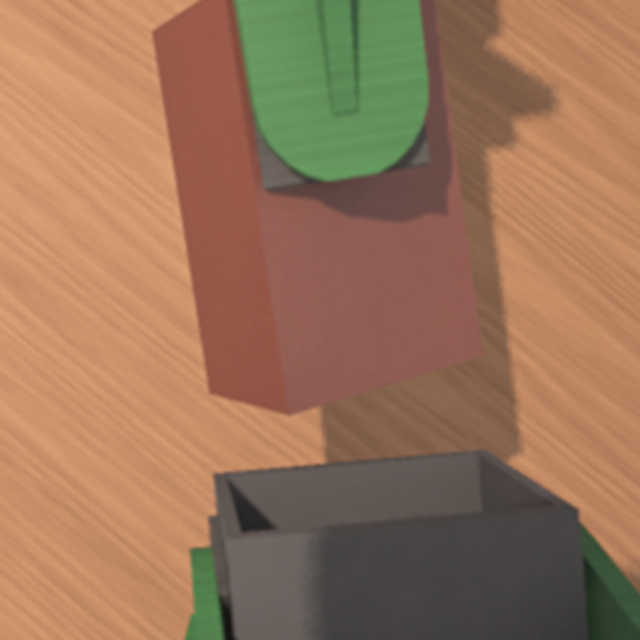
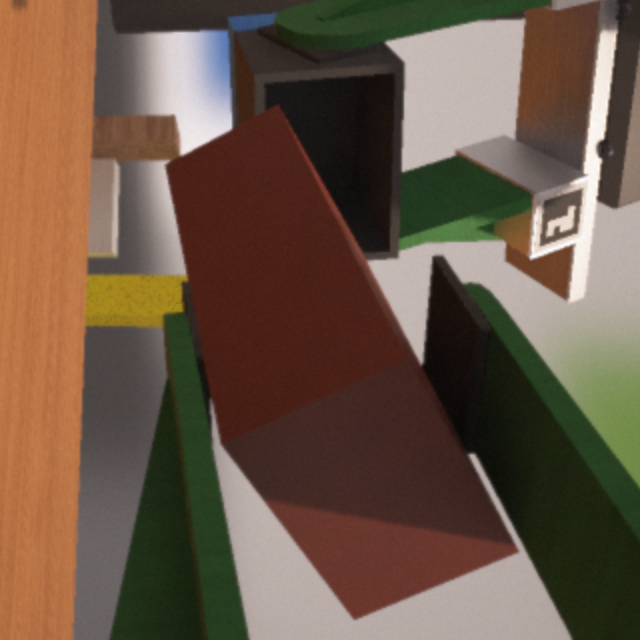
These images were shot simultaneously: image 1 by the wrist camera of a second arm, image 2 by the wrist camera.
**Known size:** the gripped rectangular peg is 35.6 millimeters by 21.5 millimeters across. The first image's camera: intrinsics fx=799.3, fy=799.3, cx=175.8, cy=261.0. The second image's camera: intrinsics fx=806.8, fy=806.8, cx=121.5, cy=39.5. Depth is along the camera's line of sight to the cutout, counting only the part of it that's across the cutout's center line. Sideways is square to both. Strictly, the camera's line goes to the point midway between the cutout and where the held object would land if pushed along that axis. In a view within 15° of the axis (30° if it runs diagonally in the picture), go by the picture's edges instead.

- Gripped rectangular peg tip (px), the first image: (344, 375)
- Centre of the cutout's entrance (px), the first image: (373, 488)
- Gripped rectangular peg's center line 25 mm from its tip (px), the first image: (320, 212)
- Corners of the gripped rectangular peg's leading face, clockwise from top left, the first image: (209, 393), (385, 344), (483, 355), (289, 416)
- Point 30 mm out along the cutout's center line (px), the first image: (355, 266)
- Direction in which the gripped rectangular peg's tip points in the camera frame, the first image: [0.16, 0.99, 0.06]
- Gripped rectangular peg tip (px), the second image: (266, 210)
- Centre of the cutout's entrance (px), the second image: (329, 170)
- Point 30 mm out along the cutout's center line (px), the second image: (378, 262)
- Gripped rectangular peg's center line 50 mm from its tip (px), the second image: (361, 456)
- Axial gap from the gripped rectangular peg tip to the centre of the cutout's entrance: 13.0 mm
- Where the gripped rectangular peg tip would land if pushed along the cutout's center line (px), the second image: (254, 174)
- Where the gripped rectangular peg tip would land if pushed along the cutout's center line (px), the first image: (351, 459)
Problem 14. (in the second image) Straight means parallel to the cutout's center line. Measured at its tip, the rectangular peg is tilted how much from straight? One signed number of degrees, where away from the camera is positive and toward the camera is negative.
-5°
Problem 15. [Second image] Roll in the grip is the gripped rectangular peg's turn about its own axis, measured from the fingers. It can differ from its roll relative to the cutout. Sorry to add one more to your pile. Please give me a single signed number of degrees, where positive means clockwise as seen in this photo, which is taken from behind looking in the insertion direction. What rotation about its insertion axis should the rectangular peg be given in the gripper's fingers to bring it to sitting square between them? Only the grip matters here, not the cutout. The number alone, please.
26
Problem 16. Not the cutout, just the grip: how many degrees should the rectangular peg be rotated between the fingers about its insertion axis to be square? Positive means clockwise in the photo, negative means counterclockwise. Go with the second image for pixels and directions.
26°
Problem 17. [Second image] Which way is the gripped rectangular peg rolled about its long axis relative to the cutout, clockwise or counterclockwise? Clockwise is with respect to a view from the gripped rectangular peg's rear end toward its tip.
Counterclockwise
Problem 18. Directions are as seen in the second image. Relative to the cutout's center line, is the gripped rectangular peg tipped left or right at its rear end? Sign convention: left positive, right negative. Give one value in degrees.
-1
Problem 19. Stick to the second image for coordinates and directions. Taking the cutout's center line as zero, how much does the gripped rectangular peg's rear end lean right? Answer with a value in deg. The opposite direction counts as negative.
+1
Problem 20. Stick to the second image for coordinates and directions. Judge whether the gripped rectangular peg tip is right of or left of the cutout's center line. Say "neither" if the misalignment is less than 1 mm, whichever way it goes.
Left
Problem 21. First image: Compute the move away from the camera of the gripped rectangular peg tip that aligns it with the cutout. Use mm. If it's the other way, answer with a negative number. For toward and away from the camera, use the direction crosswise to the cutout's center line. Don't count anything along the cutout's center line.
-14.0
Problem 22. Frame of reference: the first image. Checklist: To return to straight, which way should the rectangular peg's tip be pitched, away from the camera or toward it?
The tip should be pitched 3° toward the camera.
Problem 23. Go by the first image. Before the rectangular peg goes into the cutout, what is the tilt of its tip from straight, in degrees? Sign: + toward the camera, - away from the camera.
-3°
